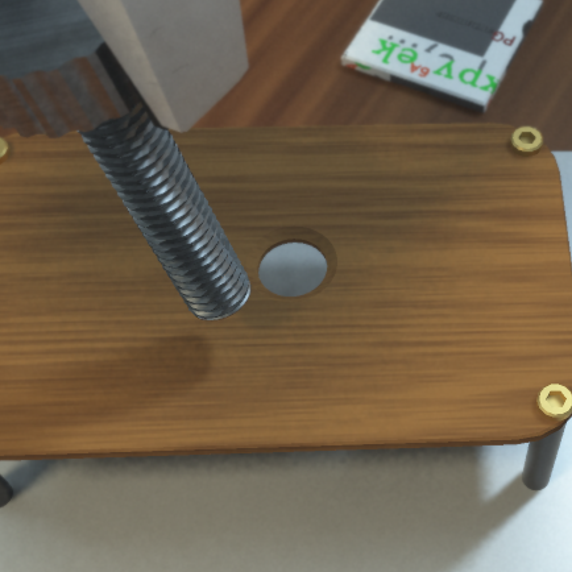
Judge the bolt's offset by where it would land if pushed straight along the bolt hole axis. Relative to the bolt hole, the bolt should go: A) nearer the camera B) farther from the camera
B
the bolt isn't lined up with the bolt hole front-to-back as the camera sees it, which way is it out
forward, toward the camera
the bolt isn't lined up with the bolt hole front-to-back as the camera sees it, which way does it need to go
back, away from the camera
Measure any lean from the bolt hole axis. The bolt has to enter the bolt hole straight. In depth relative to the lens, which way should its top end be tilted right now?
Toward the lens
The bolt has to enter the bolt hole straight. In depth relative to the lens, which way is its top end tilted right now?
Away from the lens
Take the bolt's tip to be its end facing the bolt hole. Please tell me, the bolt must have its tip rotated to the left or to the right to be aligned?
To the left.
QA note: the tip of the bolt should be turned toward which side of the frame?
Left
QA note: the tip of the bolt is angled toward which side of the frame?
Right
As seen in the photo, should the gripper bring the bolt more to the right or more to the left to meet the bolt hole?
It should bring it more to the right.
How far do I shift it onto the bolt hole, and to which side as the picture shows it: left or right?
12 mm to the right
